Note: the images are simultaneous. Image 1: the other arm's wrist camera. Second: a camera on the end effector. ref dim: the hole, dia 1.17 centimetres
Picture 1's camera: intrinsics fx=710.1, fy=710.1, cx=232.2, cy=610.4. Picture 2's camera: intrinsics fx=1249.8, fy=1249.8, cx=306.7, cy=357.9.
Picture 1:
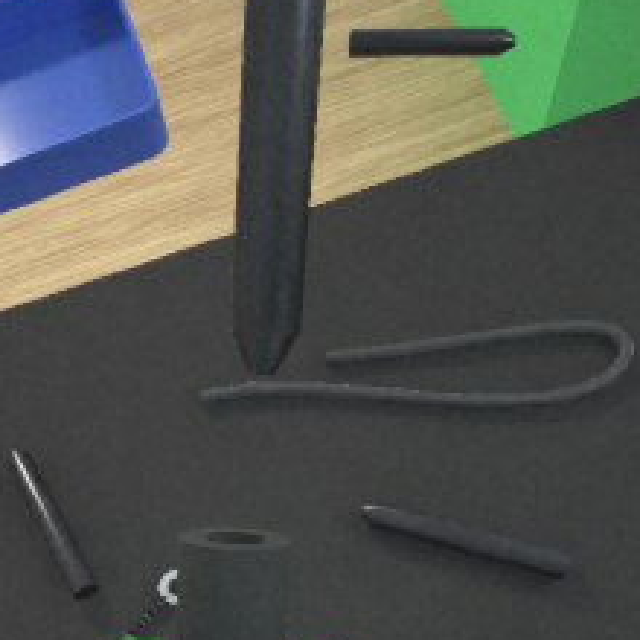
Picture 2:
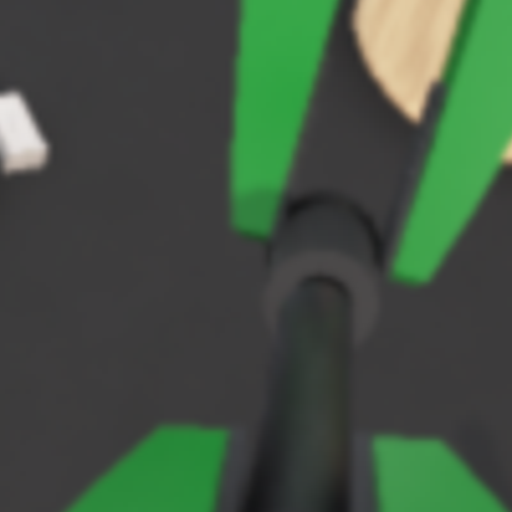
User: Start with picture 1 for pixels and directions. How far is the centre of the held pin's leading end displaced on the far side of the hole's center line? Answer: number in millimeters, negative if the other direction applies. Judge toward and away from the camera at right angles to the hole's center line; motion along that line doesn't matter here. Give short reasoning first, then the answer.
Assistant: Picture 1: tip at (261, 374), hole at (235, 538)
Picture 2: tip at (317, 302), hole at (320, 304)
Let g be the gap along the axis, d the offset away from picture 1's camera, and s the offset to the right in picture 1
s ≈ 3.2 mm
In picture 1 it looks 26.6 mm out along the axis: 0.98 g + 0.19 d = 26.6
In picture 2 it looks -0.4 mm out along the axis: 0.32 g + 0.91 d - 0.25 s = -0.4
Solving: g = 29.0 mm, d = -9.8 mm
=> -9.8

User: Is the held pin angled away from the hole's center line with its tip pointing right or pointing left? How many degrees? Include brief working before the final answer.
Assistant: Tip at (261, 374)
30 mm back along its center line: (275, 164)
If it were straight, that would be at (272, 164)
The difference has a component of 2.3 px right
At about 6.65 px/mm, that's 2.3 / 6.65 = 0.3 mm
Its back end leans asin(0.3 / 30) = 1° that way, so its tip points left
=> left, 1°
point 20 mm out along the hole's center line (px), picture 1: (240, 428)
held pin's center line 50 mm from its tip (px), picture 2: (305, 431)
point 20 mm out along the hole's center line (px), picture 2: (318, 342)
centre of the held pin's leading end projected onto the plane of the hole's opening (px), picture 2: (320, 251)
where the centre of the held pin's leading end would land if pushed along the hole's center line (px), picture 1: (252, 549)
